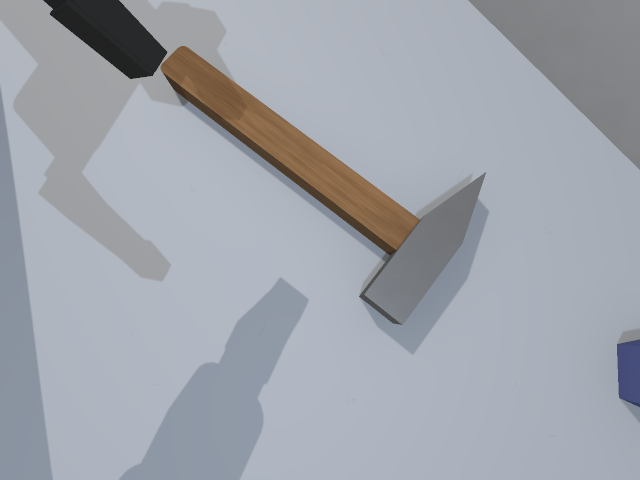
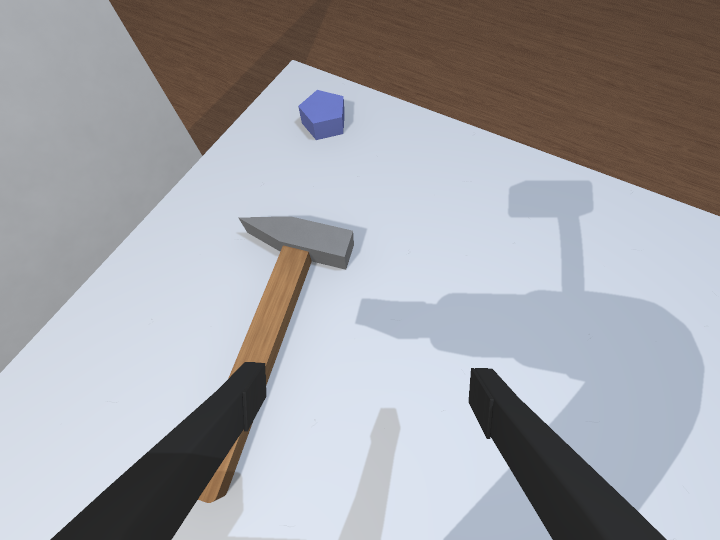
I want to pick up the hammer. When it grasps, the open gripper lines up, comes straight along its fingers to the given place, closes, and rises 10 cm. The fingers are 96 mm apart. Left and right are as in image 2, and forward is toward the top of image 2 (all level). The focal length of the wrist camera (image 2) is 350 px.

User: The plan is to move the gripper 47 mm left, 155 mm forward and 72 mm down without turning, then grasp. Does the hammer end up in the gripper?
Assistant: No.

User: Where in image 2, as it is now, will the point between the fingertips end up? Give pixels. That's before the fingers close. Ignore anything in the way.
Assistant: (309, 200)

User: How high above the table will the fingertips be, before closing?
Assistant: 37 mm
